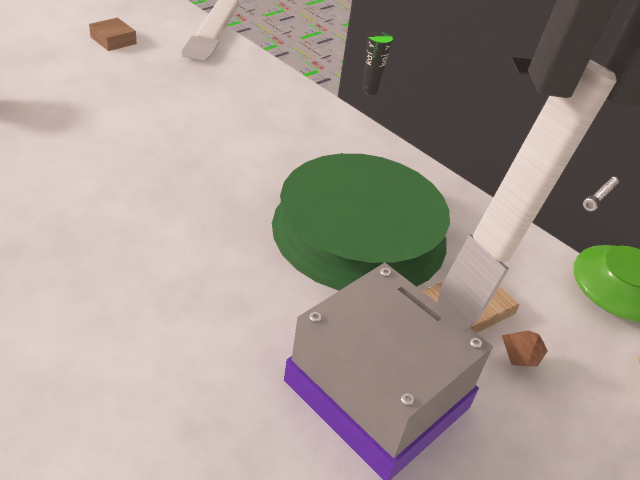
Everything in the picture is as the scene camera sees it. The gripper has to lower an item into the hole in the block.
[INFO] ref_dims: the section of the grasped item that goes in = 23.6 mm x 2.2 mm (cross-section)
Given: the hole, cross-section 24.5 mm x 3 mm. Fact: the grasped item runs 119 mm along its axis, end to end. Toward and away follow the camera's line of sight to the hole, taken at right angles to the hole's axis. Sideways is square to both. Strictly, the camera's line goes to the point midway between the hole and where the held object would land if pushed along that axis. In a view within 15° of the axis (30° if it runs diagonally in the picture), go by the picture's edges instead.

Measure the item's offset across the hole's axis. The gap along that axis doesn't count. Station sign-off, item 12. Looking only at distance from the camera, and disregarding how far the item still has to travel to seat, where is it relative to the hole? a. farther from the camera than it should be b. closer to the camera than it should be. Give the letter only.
b
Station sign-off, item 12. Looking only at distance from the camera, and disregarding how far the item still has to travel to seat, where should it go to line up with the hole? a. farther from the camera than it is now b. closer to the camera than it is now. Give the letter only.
a
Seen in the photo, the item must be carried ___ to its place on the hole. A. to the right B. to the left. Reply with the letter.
B
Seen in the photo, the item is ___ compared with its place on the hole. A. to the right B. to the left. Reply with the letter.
A
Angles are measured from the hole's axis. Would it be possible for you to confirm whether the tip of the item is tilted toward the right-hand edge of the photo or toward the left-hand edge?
It is tilted toward the left-hand edge.
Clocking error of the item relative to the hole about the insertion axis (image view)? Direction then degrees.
CW 16 deg
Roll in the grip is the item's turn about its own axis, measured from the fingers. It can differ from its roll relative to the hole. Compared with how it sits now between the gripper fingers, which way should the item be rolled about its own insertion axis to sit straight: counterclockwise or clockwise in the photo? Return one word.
clockwise
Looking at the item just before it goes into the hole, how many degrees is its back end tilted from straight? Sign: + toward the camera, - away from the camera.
-16°
